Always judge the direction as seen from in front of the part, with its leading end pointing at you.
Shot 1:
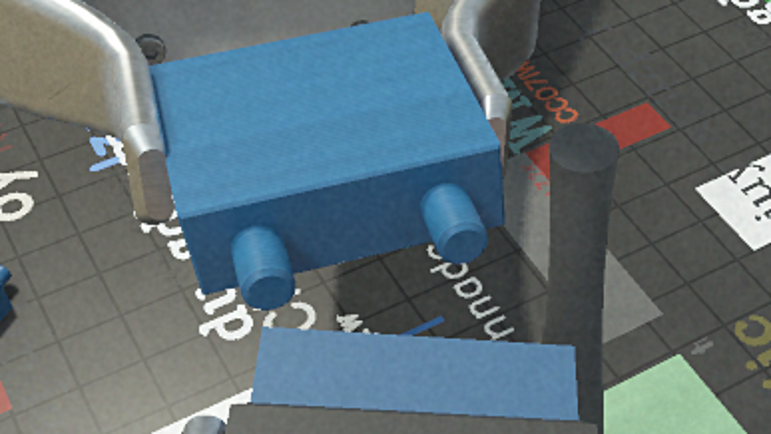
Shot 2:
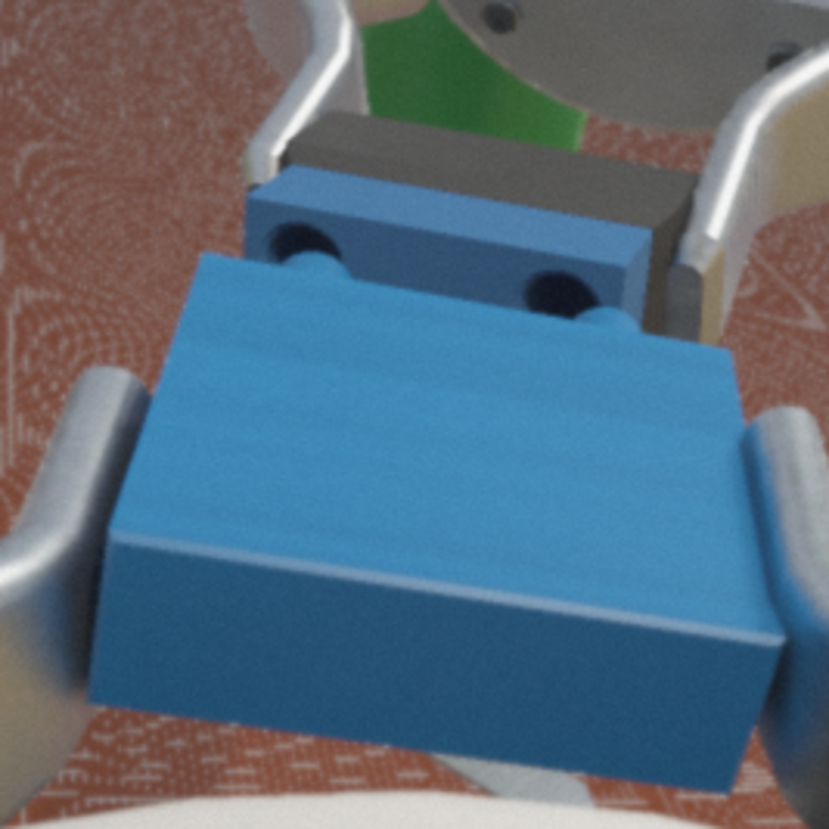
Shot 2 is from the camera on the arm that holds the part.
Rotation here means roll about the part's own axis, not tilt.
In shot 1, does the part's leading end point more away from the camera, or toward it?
toward

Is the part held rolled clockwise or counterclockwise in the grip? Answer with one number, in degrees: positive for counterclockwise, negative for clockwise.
8
